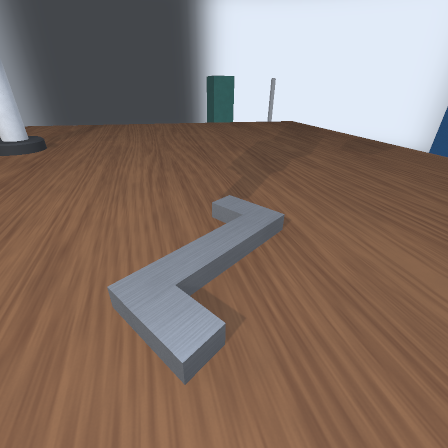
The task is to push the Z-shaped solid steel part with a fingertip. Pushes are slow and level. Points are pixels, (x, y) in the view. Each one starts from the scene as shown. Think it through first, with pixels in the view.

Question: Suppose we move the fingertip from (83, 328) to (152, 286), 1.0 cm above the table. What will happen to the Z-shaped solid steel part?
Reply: Center of mass: (216, 251)
Looking along the push, its line passes 0.1 cm left of the center of mass.
That leaves almost no lever to turn it.
Answer: It slides along with almost no turn.

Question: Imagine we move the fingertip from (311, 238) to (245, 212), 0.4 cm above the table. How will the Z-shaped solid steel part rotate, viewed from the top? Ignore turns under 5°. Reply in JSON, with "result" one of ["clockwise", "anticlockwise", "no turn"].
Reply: Center of mass: (216, 251)
Looking along the push, its line passes 7.3 cm right of the center of mass.
Pushing on the right turns it counterclockwise.
Answer: {"result": "anticlockwise"}
